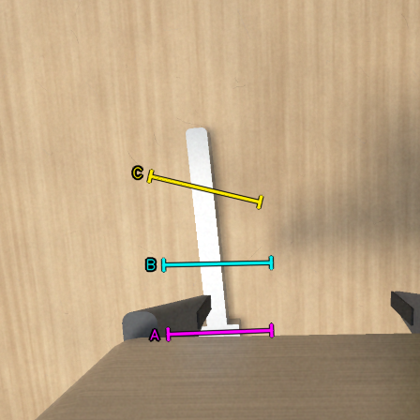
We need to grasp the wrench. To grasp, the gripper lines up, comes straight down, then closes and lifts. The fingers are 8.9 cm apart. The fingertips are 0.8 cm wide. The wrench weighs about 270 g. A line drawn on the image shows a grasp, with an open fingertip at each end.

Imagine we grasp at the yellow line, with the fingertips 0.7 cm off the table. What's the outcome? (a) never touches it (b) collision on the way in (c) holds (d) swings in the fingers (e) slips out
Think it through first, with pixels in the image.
Open fingertips: (150, 176) and (259, 202)
Way in: clear.
The fingers overlap it by 0.3 cm from their tips.
Width at the pads: 1.8 cm
Once gripped, the pads press on it about 15° from head-on.
Weight: about 270 g
Center of mass: (212, 263), 6.1 cm horizontally from the middle of where it's gripped
That's more twist than the pads can resist.
Answer: d
